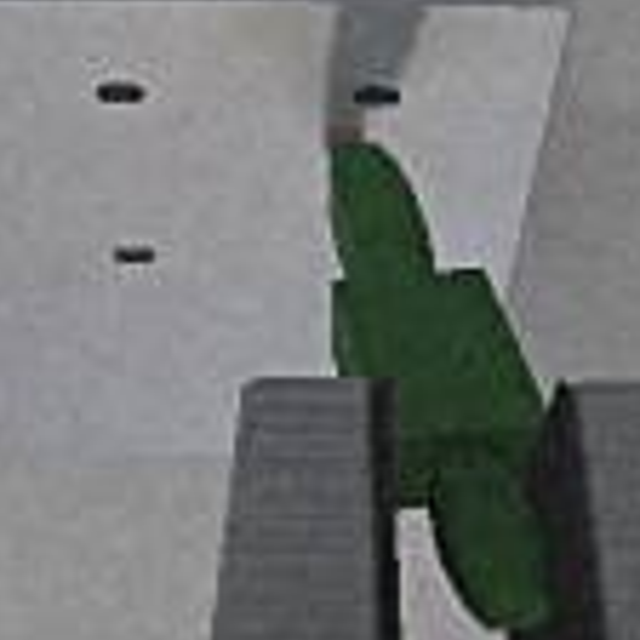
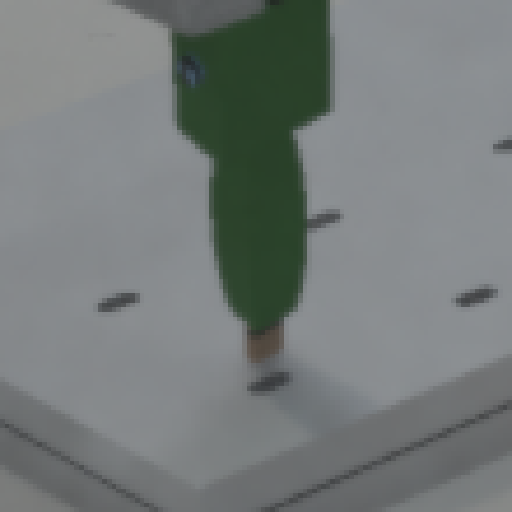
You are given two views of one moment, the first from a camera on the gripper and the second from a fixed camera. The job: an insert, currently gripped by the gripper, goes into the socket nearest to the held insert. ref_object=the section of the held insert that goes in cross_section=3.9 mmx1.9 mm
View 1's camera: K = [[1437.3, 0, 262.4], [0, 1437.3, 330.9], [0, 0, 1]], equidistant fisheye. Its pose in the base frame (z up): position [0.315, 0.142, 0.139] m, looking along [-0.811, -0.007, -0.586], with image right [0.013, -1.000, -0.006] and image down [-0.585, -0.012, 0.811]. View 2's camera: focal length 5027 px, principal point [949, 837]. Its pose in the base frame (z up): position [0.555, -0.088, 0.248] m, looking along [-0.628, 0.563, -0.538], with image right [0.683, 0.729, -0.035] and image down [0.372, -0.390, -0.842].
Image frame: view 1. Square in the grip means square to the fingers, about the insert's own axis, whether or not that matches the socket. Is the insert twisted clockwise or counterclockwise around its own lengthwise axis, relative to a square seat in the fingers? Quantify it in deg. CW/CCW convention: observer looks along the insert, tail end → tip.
Hard to tell from this view: somewhere between 8 deg clockwise and 25 deg counterclockwise. A closer look or another angle would help.
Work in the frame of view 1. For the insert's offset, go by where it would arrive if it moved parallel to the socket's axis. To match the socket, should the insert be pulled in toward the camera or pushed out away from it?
Pulled in
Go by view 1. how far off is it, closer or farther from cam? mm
farther, 4 mm
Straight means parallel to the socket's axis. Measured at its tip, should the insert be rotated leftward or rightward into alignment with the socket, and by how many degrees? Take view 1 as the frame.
Rightward, 9°
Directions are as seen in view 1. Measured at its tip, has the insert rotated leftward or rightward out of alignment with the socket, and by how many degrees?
Leftward, 9°
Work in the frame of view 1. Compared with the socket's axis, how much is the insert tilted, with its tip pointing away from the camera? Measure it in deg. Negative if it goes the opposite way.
17
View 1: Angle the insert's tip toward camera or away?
toward
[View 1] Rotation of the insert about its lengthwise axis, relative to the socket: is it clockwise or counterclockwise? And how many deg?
Can't tell exactly from this view: somewhere between 18 deg clockwise and 16 deg counterclockwise. I'd look again from closer, or from another side.
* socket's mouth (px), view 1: [376, 96]
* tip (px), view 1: [342, 134]
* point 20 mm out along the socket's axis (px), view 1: [387, 272]
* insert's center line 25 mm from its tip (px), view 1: [400, 290]
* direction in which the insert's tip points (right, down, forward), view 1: [-0.13, -0.59, 0.80]
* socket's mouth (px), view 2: [270, 383]
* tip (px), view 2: [264, 350]
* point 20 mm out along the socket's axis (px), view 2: [244, 173]
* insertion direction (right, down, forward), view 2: [0.04, 0.84, 0.54]
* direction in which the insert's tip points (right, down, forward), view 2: [-0.07, 0.63, 0.77]
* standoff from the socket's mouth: 1 mm
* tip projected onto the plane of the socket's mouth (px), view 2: [265, 356]
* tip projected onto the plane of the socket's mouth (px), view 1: [342, 130]
